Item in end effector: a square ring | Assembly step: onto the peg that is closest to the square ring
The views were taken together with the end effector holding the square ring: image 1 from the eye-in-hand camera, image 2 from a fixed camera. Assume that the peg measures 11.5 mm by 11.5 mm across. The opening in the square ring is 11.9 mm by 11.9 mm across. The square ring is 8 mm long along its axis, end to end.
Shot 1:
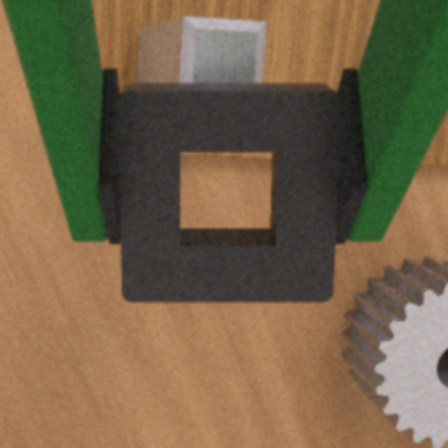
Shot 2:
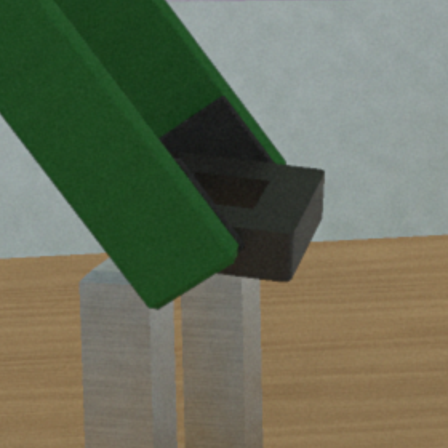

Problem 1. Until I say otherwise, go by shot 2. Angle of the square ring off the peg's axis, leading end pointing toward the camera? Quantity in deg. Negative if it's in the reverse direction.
-9.6
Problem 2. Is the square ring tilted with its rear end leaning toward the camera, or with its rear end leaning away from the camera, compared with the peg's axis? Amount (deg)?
toward, 9.6°
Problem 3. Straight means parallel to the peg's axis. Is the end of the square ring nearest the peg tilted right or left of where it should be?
left
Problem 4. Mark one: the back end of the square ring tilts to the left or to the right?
right
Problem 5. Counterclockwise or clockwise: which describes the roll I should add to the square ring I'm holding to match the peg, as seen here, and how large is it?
Clockwise, 3.8°.
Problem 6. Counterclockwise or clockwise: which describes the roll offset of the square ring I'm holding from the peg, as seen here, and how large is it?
Counterclockwise, 3.8°.
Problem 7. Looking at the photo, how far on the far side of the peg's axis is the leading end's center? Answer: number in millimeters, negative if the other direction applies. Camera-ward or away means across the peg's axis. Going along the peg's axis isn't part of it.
-5
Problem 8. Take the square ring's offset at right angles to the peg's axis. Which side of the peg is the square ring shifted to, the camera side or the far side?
The camera side, 5 mm.
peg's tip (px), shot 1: (224, 62)
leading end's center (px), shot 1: (225, 184)
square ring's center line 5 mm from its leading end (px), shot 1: (227, 194)
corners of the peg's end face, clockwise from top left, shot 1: (195, 28), (257, 32), (253, 95), (192, 92)
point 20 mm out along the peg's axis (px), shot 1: (258, 63)
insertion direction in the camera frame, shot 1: [-0.15, -0.17, 0.97]
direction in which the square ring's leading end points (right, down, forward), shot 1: [0.00, -0.26, 0.96]
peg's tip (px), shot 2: (126, 265)
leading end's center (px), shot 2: (222, 238)
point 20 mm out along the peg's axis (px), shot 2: (122, 140)
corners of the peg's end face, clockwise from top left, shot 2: (91, 270), (110, 257), (160, 259), (142, 273)
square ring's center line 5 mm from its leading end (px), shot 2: (223, 208)
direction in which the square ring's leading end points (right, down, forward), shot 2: [-0.03, 0.94, 0.33]
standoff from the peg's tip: 5 mm
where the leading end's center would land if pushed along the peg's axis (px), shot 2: (223, 270)
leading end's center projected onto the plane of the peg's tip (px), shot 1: (218, 179)
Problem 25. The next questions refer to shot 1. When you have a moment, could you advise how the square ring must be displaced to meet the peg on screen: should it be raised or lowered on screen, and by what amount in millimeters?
Raised, 16 mm
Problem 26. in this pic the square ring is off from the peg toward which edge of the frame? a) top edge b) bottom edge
b
